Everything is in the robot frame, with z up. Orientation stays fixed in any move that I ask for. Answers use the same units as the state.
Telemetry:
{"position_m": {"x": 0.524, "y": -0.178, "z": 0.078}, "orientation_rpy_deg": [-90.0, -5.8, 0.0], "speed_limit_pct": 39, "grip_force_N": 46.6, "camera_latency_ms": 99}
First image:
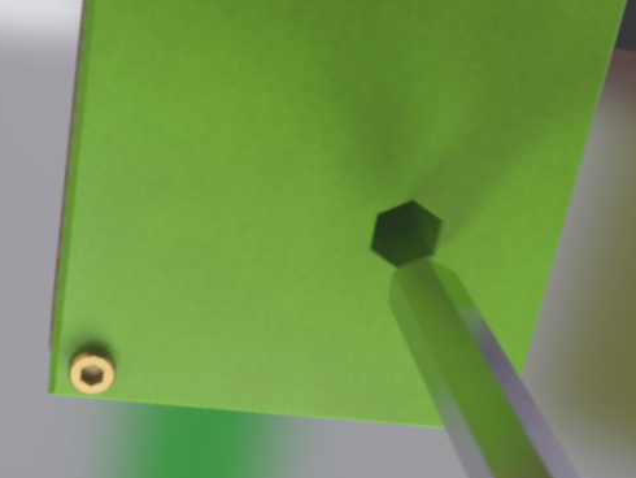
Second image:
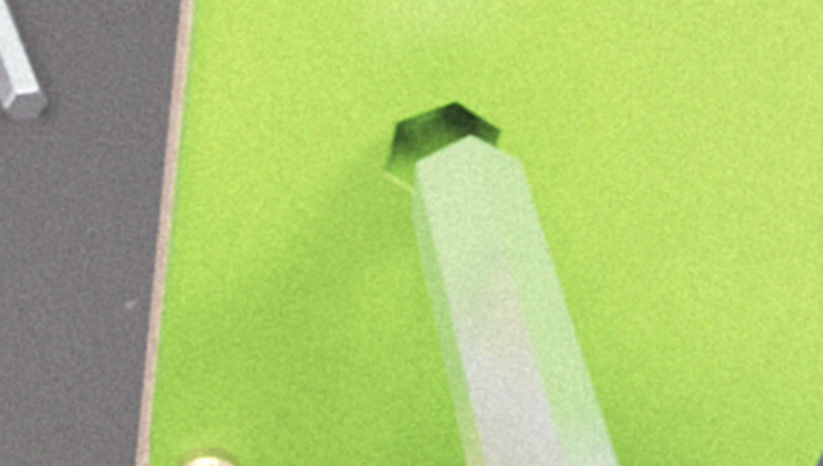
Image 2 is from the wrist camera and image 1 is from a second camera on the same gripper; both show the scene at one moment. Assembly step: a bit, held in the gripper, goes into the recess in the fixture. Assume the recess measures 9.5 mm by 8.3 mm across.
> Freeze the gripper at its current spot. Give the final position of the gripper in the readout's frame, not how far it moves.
{"x": 0.524, "y": -0.178, "z": 0.078}
